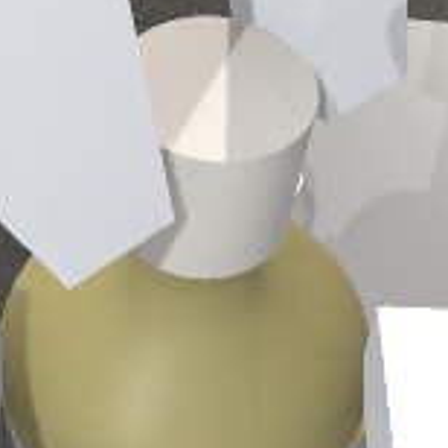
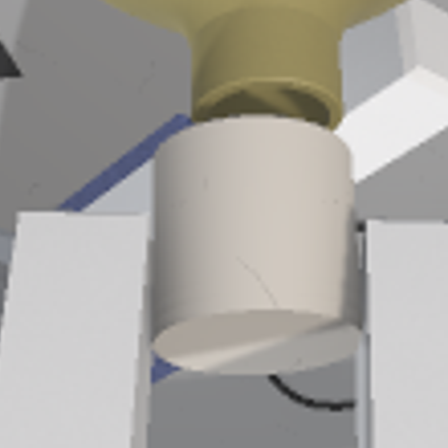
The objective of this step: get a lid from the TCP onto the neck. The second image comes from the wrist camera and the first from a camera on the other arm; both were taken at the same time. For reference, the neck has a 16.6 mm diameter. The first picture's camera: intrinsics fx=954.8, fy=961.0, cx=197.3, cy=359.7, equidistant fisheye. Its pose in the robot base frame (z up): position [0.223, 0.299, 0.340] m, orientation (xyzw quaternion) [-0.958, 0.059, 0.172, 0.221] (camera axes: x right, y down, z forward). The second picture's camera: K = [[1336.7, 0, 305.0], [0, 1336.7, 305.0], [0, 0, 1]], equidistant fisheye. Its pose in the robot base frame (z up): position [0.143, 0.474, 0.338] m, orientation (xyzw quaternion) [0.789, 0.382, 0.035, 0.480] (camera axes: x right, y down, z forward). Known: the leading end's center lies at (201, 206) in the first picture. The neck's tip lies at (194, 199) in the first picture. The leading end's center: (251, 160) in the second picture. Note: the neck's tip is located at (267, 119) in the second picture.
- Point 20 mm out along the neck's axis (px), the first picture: (201, 85)
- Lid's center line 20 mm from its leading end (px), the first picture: (215, 91)
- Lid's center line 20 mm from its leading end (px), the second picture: (257, 333)
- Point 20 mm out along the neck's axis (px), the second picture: (273, 289)
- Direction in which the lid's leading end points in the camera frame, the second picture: [-0.05, -0.94, 0.33]
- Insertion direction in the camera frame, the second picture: [-0.04, -0.93, 0.37]
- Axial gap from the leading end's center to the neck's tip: 3 mm
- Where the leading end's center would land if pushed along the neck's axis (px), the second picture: (251, 134)
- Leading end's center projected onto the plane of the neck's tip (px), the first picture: (199, 222)
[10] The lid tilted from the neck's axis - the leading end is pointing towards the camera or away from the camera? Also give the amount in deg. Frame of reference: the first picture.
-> Away, 2°
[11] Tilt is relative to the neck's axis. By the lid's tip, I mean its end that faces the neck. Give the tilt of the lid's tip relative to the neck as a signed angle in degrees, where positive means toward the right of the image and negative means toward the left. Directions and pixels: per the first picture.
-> -2°
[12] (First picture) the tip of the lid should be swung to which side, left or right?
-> right
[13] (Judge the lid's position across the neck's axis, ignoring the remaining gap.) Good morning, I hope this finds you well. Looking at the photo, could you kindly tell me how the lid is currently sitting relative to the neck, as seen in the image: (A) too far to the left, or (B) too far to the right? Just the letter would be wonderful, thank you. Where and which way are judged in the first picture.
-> B
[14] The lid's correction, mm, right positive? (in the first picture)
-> -1 mm
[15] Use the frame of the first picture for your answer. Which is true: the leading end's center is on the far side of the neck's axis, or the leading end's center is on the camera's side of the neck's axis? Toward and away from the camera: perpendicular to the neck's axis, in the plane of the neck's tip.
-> Camera's side
